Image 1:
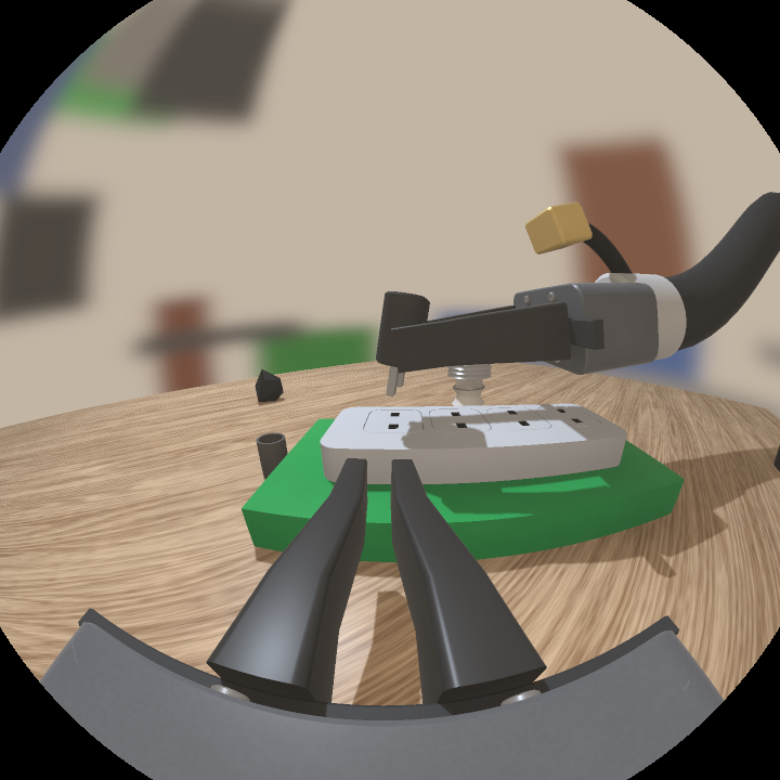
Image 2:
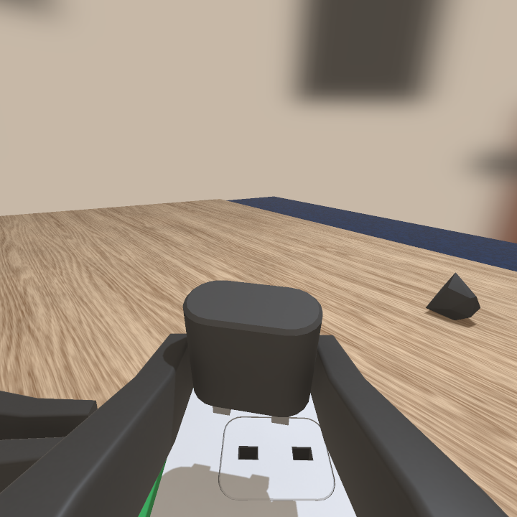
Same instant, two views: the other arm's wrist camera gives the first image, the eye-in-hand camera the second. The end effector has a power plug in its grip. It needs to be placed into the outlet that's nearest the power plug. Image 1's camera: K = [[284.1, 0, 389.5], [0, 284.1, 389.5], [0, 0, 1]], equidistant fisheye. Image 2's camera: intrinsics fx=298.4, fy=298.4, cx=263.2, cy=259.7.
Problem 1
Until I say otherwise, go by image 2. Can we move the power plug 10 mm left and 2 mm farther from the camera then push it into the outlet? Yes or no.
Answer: No. That move goes the wrong way. Tilt the power plug's tail end 9.6° farther from the camera, pivoting on its tip. Turn it 9.8° counterclockwise, as seen from its tail end. Move the power plug 10 mm right and 2 mm farther from the camera. Then slide it straight in.

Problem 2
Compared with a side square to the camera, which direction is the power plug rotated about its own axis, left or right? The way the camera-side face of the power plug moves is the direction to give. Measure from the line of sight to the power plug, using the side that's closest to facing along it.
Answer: Left

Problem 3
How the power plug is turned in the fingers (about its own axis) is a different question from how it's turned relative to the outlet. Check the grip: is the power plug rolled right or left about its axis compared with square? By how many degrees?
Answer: 9.8° left

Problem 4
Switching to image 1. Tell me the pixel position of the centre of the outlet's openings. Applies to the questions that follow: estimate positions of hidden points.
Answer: [394, 420]

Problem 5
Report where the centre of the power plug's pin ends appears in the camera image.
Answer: [395, 390]

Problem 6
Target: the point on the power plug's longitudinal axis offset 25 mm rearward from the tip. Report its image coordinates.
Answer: [401, 346]

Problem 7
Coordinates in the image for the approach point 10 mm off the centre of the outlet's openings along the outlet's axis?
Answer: [394, 404]

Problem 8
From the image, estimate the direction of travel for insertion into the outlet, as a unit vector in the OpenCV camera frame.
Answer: [0.02, 0.97, 0.23]

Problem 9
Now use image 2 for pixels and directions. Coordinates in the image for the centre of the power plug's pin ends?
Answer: [251, 414]

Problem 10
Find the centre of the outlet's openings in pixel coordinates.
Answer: [275, 453]

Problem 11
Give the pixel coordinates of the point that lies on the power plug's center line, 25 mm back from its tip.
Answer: [251, 368]

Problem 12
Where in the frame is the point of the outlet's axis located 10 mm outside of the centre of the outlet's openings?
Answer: [276, 434]

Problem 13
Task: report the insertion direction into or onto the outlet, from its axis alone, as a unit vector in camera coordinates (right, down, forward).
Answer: [-0.05, 0.94, 0.34]

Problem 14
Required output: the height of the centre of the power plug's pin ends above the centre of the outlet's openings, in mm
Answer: 22

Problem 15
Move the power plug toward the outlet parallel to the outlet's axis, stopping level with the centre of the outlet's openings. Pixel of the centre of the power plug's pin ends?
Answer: [249, 456]

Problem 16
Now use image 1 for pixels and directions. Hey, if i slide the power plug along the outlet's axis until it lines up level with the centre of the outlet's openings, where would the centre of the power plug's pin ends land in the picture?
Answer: [395, 425]

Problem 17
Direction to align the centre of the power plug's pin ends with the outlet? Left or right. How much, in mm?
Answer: 1 mm left

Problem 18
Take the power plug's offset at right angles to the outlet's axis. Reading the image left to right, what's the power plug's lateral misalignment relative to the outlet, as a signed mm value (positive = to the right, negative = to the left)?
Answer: +1 mm
